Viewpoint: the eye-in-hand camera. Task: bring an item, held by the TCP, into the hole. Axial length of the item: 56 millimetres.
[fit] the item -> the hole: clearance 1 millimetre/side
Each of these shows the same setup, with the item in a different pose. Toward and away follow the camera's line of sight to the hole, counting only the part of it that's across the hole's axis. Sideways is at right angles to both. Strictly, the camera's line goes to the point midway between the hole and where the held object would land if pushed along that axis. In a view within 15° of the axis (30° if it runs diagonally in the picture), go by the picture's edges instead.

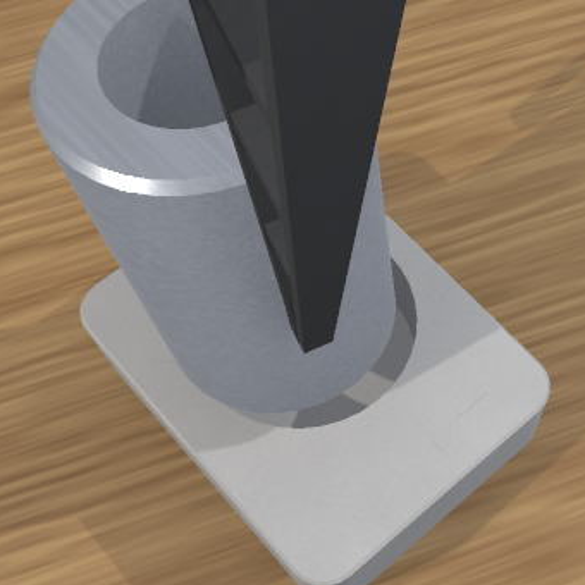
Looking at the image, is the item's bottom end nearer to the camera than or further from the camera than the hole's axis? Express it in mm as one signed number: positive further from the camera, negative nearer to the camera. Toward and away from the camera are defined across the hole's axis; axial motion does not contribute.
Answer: -1
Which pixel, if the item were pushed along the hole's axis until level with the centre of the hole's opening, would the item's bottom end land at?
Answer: [286, 328]
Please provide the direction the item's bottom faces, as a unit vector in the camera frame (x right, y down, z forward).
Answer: [0.05, 0.43, 0.90]
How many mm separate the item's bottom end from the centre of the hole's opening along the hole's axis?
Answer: 7 mm

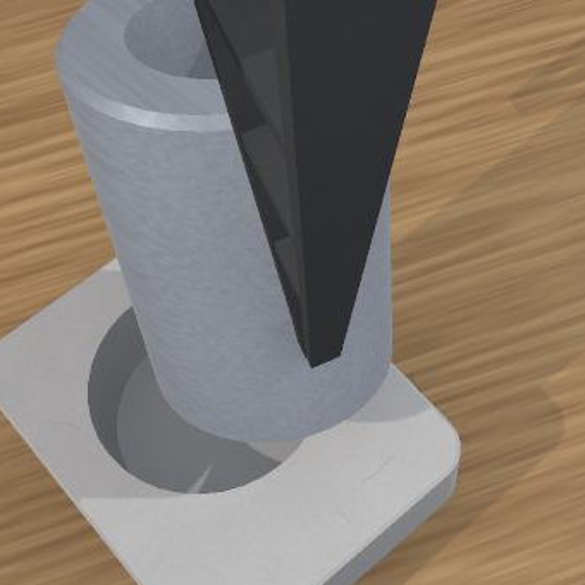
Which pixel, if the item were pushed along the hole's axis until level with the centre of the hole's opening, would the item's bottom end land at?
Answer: [280, 368]
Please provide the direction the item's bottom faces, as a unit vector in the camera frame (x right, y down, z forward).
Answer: [0.00, 0.63, 0.77]
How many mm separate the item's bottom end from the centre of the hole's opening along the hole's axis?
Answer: 8 mm

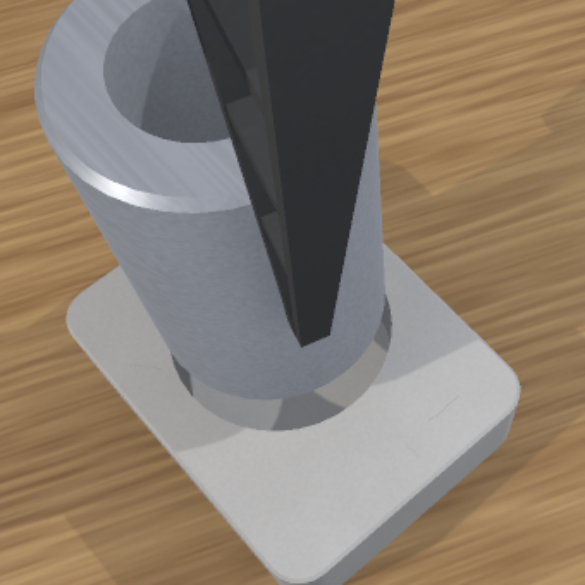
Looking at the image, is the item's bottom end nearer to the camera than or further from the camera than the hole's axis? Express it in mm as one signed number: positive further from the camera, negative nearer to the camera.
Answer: 0
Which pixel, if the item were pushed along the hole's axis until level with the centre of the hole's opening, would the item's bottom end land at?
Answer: [280, 326]
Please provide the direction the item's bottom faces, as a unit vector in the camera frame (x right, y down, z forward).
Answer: [0.00, 0.36, 0.93]
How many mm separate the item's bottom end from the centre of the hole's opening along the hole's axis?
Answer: 13 mm
